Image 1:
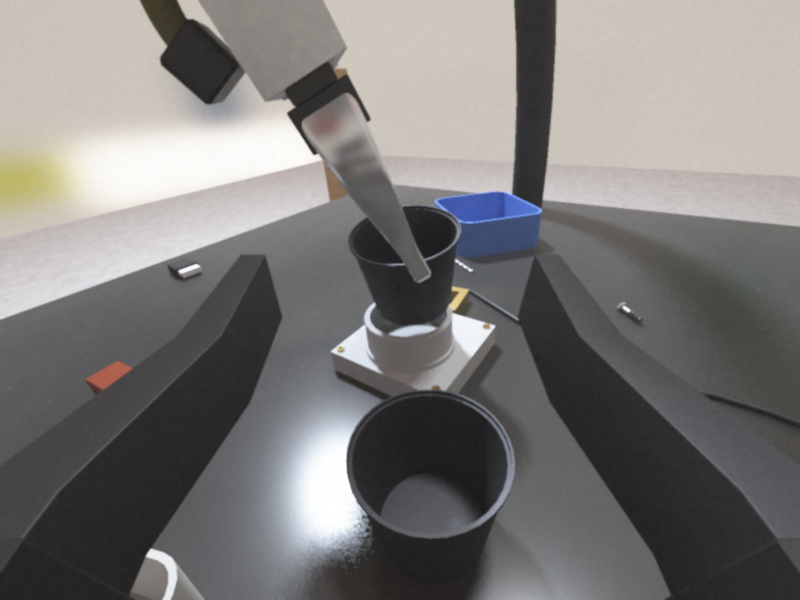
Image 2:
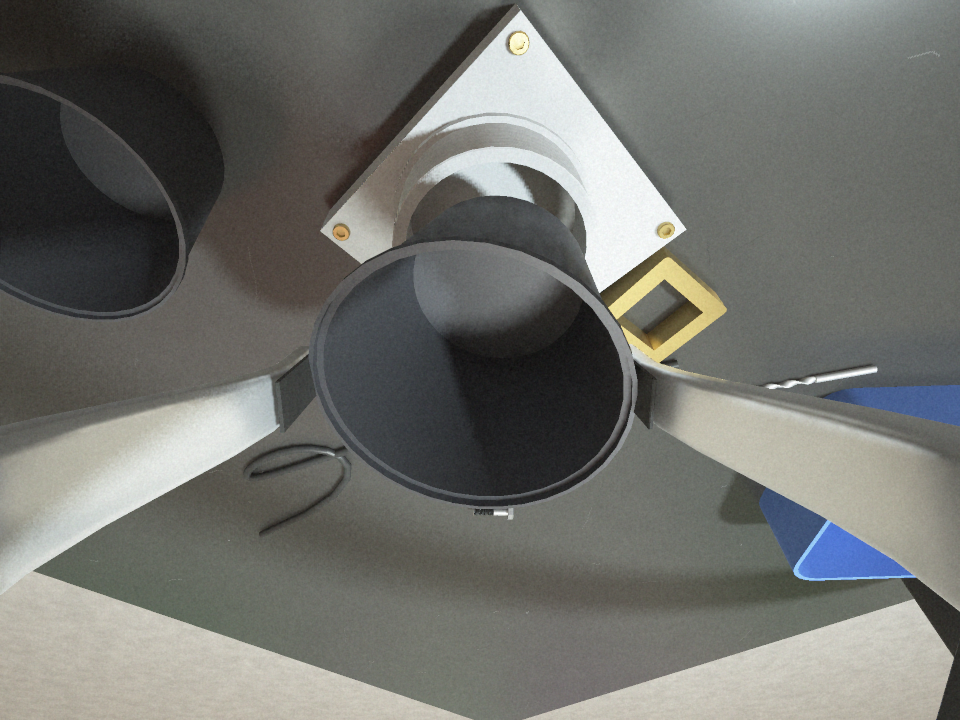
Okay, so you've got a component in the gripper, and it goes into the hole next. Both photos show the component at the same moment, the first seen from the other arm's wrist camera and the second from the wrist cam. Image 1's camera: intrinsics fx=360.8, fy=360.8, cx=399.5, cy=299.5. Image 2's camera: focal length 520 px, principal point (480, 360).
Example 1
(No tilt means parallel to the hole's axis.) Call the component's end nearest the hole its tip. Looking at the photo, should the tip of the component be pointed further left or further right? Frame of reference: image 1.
It should be pointed further left.
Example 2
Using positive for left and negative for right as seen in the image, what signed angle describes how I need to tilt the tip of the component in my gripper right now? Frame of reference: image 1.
4°
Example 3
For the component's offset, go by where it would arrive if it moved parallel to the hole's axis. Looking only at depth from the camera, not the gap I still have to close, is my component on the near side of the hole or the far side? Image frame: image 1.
It's on the far side.
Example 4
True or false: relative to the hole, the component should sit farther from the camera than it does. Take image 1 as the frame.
False
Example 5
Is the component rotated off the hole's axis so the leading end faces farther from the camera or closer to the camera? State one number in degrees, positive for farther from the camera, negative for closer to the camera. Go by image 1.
11
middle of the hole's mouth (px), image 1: (408, 313)
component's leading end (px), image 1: (413, 299)
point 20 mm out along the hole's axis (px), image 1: (406, 289)
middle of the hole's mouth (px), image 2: (496, 253)
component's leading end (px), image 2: (497, 284)
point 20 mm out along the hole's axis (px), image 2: (499, 287)
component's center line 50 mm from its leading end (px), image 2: (471, 382)
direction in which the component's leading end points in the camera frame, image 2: [0.14, -0.55, 0.82]
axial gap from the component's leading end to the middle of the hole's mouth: 11.5 mm
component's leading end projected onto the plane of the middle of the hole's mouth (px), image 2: (495, 265)
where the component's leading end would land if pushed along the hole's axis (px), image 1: (413, 312)
